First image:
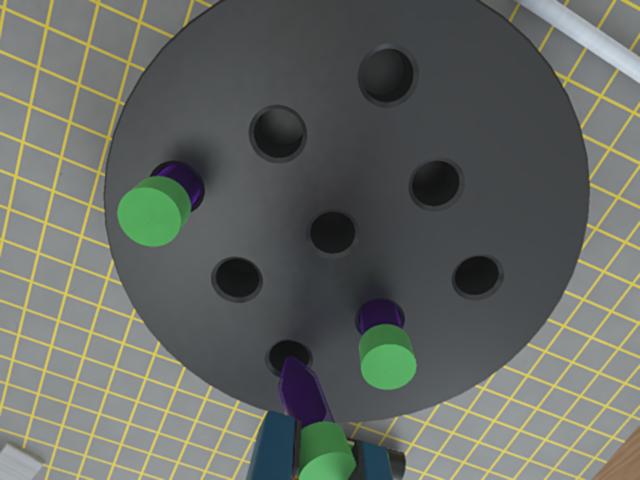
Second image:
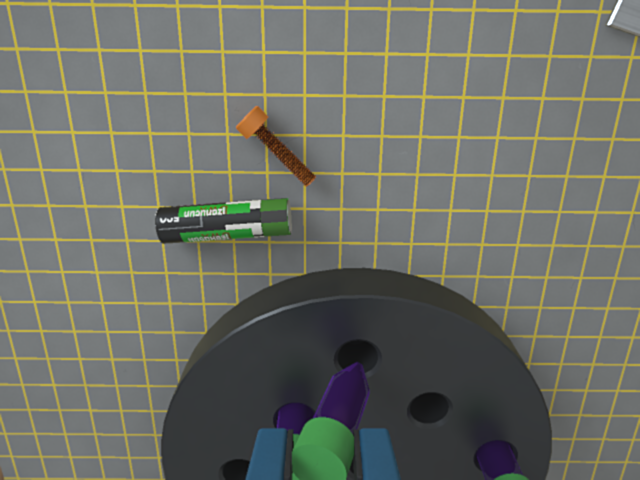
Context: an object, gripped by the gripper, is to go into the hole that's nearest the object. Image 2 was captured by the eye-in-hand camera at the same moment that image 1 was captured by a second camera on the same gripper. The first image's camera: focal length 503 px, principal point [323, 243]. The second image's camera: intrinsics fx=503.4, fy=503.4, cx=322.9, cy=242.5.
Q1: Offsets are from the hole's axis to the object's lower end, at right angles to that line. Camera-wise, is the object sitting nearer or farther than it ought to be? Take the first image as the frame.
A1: nearer
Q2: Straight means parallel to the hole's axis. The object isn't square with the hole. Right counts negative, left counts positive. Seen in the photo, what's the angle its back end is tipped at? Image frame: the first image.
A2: -16.8°
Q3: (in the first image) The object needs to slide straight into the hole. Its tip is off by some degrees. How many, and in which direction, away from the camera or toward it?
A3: 4.3 degrees, toward the camera.
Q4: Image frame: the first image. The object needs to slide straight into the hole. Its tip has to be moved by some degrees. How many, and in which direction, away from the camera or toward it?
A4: 4.3 degrees, away from the camera.
